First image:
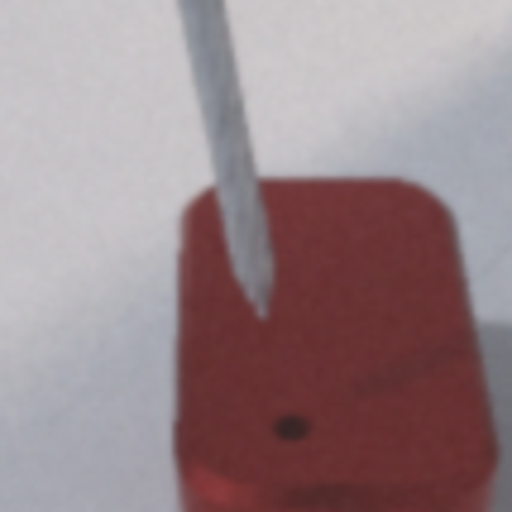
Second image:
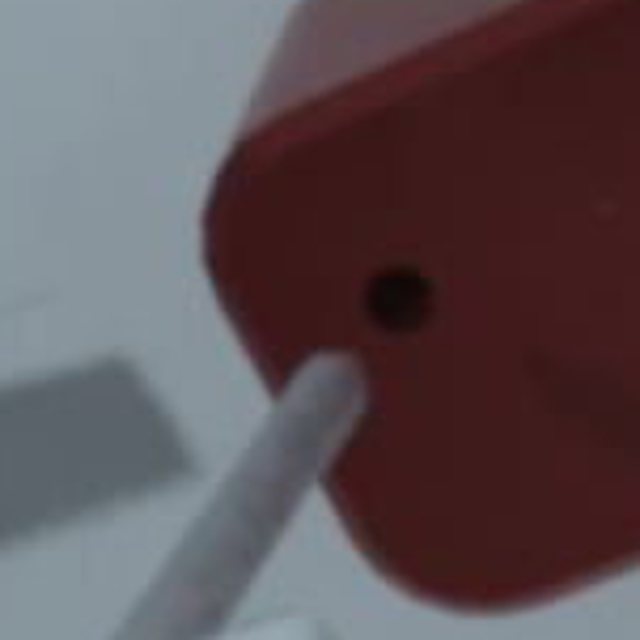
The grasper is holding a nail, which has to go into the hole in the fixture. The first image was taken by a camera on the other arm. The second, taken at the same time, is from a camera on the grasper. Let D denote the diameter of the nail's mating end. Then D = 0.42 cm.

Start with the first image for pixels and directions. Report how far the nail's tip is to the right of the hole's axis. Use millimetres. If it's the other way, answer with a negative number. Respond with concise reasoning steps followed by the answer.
Tip at (264,317), hole at (292,428)
Gap along the axis ≈ 15.3 mm
Pushed straight in, it lands at (268,426)
Its miss has a component of 24.2 px to the left
Scale that way ≈ 8.7 px/mm
Offset = 24.2 / 8.7 = 2.8 mm
So: -2.8

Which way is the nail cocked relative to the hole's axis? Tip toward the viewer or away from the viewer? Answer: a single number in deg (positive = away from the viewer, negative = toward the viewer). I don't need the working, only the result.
0

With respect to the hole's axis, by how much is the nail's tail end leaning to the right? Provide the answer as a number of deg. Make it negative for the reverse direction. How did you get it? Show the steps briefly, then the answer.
Tip at (264,317)
30 mm back along its center line: (210,50)
If it were straight, that would be at (254,47)
The difference has a component of 44.0 px to the left
At about 11.03 px/mm, that's 44.0 / 11.03 = 4.0 mm
Its tail end leans asin(4.0 / 30) = 8° that way, so its tip points to the right
So: -8

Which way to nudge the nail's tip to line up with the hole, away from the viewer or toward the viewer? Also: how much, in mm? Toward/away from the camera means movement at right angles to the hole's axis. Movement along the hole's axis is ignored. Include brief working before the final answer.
The first image: tip at (264,317), hole at (292,428)
The second image: tip at (352,358), hole at (399,300)
Let g be the gap along the axis, d the offset away from the first image's camera, and s the offset to the right in the first image
s ≈ -2.8 mm
In the first image it looks 11.8 mm out along the axis: 0.76 g + 0.65 d + 0.01 s = 11.8
In the second image it looks 4.0 mm out along the axis: 0.4 g - 0.62 d + 0.68 s = 4.0
Solving: g = 15.3 mm, d = 0.3 mm
So: toward, 0.3 mm

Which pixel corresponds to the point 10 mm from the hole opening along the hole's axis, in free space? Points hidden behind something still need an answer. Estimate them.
(291,358)

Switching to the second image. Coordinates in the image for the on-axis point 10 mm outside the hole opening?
(380,363)

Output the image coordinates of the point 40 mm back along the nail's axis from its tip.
(192,598)

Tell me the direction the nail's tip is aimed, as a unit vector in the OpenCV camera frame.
[0.19, -0.35, 0.92]

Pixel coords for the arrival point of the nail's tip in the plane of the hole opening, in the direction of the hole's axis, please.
(383,261)
